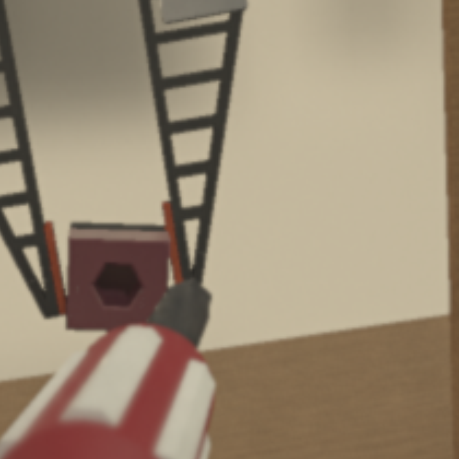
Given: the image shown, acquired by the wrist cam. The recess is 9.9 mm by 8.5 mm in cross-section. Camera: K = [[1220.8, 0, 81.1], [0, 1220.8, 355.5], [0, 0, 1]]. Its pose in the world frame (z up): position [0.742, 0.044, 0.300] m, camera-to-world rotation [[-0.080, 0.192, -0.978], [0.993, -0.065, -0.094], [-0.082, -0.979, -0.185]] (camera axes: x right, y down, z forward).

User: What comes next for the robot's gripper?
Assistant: Swing the held screwdriver's rear end 9 deg to the right and 2 deg toward the bottom of the picture, pivoting on its tip. Roll it 21 deg clockwise, as seen from its rear end. Move the held screwdriver 12.9 mm to the left and 1.6 mm toward the bottom of the picture. Then slide it straight in.

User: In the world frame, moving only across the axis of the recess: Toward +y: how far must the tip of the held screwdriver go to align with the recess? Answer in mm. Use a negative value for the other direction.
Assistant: -13.0

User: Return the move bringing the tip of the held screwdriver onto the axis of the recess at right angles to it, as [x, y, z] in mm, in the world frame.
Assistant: [0.7, -13.0, -0.5]

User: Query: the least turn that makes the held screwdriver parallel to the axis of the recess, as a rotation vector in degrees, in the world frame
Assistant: [0, 3, 9]

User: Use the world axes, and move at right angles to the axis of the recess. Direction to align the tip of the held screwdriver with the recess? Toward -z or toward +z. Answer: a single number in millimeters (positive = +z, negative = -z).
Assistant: -0.5

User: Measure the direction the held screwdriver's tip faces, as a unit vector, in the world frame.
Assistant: [-1.00, 0.09, 0.02]

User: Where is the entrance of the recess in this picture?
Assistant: [117, 286]

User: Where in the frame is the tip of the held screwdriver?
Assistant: [189, 301]

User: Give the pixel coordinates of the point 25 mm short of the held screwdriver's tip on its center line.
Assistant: [176, 327]

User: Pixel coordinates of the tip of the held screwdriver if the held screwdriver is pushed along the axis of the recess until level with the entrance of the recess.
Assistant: [181, 279]

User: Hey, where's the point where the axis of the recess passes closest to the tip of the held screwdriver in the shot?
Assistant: [118, 309]
